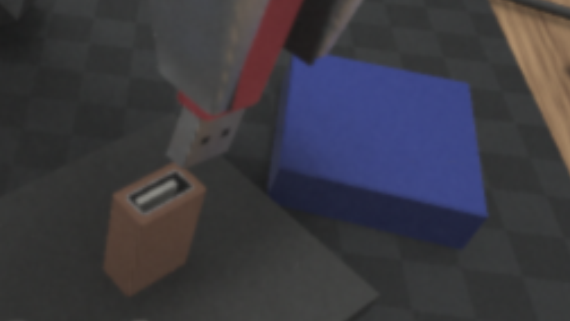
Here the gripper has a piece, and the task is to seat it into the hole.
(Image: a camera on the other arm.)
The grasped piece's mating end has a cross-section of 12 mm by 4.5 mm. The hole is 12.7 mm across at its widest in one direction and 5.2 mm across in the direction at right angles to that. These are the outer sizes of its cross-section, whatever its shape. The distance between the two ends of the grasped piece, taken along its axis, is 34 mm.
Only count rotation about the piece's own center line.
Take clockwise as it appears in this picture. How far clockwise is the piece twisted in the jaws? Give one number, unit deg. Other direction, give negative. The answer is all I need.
-1
